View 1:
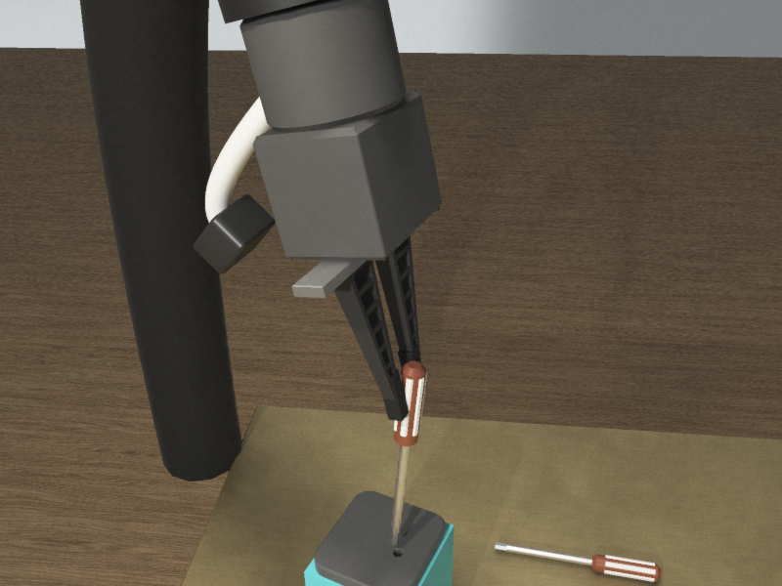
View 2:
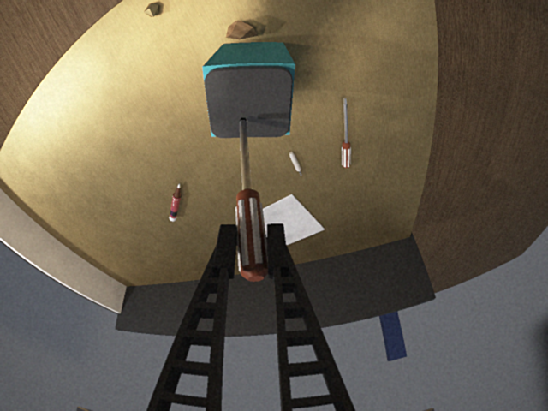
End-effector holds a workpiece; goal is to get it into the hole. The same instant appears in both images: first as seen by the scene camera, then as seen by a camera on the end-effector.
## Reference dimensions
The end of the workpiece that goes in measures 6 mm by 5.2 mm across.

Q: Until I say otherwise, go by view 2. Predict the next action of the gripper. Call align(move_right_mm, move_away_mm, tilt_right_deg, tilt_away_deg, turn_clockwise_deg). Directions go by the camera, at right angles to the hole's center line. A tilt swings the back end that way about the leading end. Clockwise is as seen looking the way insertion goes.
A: align(0.5, 2.7, -6, -3, 0)
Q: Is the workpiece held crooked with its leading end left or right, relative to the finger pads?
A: left
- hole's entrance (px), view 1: (398, 552)
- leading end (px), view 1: (393, 542)
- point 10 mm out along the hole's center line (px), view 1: (397, 541)
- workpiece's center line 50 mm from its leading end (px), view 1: (401, 480)
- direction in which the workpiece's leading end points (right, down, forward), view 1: [-0.08, 0.88, 0.46]
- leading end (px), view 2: (242, 122)
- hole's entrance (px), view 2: (243, 120)
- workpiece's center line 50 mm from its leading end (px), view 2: (245, 161)
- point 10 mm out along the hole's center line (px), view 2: (242, 126)
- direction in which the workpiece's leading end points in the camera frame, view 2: [-0.13, -0.80, 0.59]
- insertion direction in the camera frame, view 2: [-0.04, -0.76, 0.65]
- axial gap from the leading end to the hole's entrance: 8.1 mm
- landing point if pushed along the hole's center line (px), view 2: (243, 117)
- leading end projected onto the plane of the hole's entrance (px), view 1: (394, 551)
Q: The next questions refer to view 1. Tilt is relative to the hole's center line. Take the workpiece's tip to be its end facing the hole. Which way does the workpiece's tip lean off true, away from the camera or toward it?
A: Toward
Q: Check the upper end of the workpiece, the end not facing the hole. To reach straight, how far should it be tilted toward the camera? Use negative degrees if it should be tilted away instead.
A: 3°
